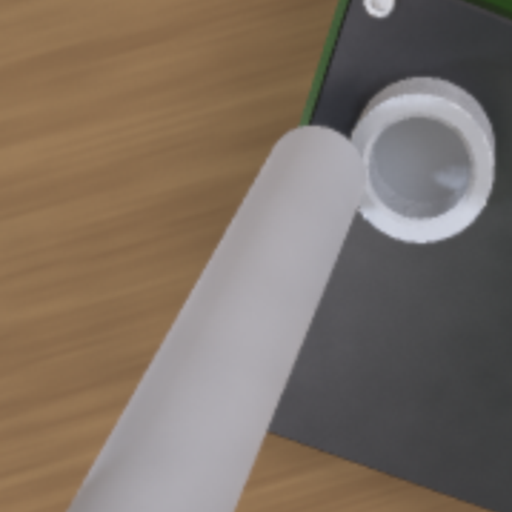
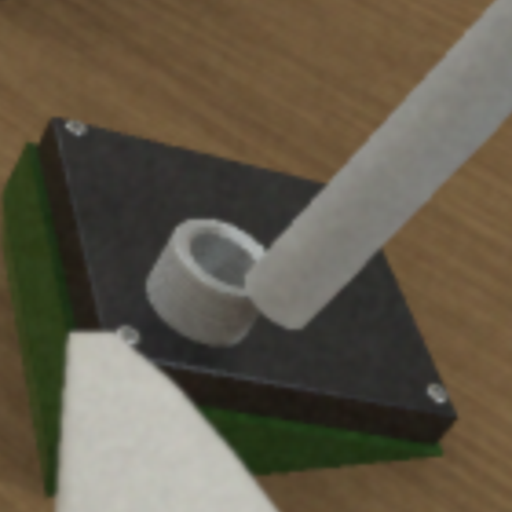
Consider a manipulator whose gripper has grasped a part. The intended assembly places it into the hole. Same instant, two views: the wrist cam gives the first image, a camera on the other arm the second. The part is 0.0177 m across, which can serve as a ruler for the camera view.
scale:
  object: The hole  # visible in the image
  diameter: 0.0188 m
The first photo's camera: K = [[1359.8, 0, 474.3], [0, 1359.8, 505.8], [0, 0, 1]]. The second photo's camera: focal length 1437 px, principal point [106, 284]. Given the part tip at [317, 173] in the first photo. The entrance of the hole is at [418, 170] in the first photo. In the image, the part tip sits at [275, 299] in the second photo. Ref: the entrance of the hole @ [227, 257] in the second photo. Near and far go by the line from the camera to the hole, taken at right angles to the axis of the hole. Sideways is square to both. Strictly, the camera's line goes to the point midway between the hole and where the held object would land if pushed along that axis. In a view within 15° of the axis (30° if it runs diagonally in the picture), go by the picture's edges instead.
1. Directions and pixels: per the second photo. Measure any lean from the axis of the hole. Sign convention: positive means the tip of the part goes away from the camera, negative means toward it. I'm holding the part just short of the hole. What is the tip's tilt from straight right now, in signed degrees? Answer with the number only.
-5
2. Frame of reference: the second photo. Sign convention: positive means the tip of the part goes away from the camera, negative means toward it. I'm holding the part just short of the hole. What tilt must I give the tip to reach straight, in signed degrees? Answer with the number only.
5
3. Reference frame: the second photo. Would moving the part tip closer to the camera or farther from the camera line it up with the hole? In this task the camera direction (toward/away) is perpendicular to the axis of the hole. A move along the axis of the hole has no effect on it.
farther
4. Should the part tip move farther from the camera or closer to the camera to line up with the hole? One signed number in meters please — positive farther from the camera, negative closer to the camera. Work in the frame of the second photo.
+0.0105
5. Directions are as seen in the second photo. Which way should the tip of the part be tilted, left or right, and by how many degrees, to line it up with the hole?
Right, 9 degrees
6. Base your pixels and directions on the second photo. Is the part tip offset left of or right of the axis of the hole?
right
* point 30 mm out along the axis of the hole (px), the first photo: [406, 216]
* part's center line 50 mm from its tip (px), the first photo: [253, 306]
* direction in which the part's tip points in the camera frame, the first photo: [0.10, -0.60, 0.79]
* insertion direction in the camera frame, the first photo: [0.03, -0.47, 0.88]
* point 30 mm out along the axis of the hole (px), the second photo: [287, 161]
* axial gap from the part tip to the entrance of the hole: 0.0041 m
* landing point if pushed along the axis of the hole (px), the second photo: [267, 312]
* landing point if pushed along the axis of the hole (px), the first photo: [320, 167]
